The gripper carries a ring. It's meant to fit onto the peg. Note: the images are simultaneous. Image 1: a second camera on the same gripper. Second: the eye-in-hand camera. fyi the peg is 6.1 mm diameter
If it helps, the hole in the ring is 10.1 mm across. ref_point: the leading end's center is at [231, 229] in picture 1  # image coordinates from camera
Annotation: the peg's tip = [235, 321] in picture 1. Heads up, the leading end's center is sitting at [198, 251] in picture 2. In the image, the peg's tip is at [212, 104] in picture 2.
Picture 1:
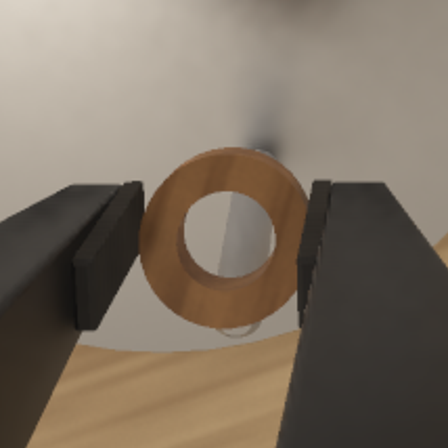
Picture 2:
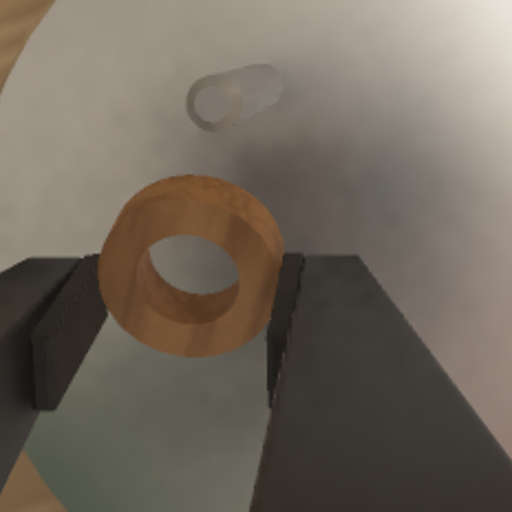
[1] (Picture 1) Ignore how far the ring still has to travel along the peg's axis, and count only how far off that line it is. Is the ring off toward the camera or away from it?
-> toward

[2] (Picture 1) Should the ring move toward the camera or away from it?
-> away

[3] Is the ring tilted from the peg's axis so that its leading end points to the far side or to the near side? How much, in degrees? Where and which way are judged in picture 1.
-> 20 deg to the far side

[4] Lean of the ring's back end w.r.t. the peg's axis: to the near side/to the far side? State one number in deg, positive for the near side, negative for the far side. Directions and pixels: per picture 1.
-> 20
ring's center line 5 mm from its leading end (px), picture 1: [226, 240]
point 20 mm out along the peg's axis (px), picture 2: [169, 120]
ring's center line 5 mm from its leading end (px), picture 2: [188, 278]
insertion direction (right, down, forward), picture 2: [0.04, 0.01, 1.00]
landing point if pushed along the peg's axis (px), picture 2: [206, 243]
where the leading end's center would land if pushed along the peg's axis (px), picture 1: [234, 209]

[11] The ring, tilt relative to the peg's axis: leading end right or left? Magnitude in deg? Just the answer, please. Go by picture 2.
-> 0 deg

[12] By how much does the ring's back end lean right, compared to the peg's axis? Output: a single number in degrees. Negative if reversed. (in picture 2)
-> 0
